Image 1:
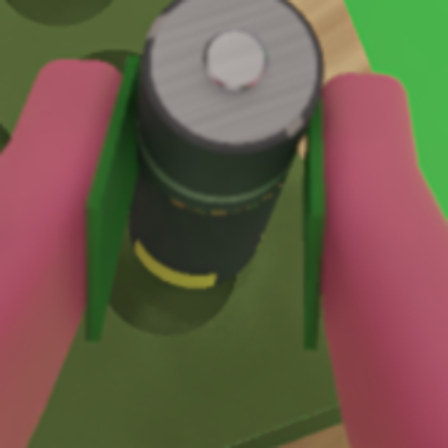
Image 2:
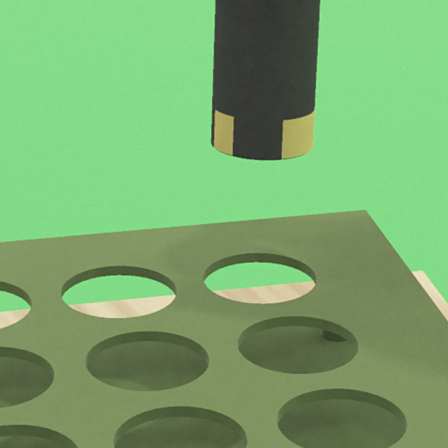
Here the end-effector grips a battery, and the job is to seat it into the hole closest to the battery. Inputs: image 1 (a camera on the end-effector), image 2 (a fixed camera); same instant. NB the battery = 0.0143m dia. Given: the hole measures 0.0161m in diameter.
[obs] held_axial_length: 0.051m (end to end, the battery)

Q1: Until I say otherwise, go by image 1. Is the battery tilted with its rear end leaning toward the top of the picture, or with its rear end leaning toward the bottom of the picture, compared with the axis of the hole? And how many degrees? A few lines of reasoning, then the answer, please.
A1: Tip at [196, 222]
50 mm back along its center line: [234, 63]
If it were straight, that would be at [177, 56]
The difference has a component of 5.2 px toward the bottom of the picture
At about 12.07 px/mm, that's 5.2 / 12.07 = 0.4 mm
Its rear end leans asin(0.4 / 50) = 0° that way
=> 0°
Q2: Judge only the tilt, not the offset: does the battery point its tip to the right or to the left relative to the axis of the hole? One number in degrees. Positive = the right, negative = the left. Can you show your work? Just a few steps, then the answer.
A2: Tip at [196, 222]
50 mm back along its center line: [234, 63]
If it were straight, that would be at [177, 56]
The difference has a component of 57.2 px to the right
At about 12.91 px/mm, that's 57.2 / 12.91 = 4.4 mm
Its rear end leans asin(4.4 / 50) = 5° that way, so its tip points to the left
=> -5
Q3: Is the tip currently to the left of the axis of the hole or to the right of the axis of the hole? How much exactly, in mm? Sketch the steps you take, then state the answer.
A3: Tip at [196, 222], hole at [168, 267]
Gap along the axis ≈ 18.6 mm
Pushed straight in, it lands at [200, 263]
Its miss has a component of 32.1 px to the right
Scale that way ≈ 8.62 px/mm
Offset = 32.1 / 8.62 = 3.7 mm
=> Right, 3.7 mm
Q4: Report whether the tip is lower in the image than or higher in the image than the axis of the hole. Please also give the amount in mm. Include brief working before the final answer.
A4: Tip at [196, 222], hole at [168, 267]
Gap along the axis ≈ 18.6 mm
Pushed straight in, it lands at [200, 263]
Its miss has a component of 4.6 px toward the top of the picture
Scale that way ≈ 8.4 px/mm
Offset = 4.6 / 8.4 = 0.5 mm
=> Higher, 0.5 mm
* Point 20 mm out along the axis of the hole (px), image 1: [159, 223]
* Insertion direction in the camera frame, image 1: [-0.06, 0.33, 0.94]
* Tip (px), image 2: [261, 146]
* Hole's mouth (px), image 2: [259, 277]
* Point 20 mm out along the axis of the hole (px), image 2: [262, 147]
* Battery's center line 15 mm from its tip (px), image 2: [266, 41]
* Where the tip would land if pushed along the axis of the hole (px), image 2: [259, 265]
